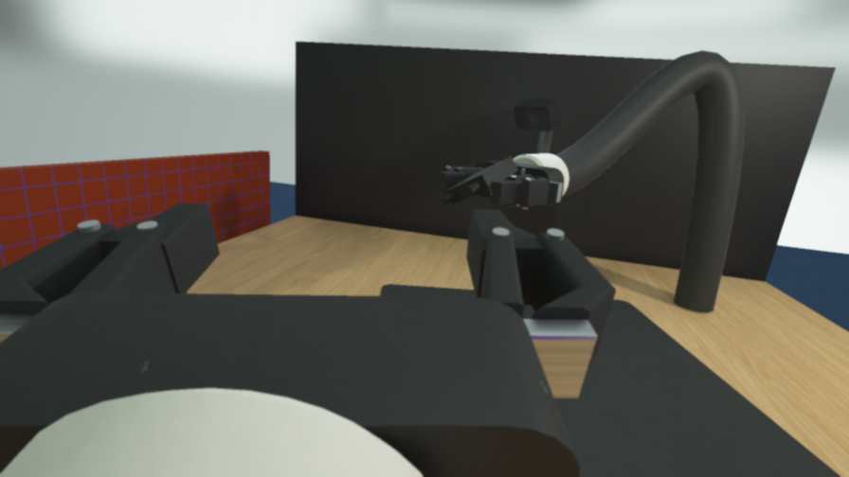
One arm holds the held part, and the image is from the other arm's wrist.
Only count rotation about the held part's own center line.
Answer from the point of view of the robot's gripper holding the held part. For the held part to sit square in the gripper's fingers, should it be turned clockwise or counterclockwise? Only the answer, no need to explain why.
Counterclockwise
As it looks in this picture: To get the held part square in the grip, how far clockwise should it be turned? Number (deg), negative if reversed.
26
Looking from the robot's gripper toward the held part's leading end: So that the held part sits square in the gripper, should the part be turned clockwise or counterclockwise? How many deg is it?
Counterclockwise, 26°
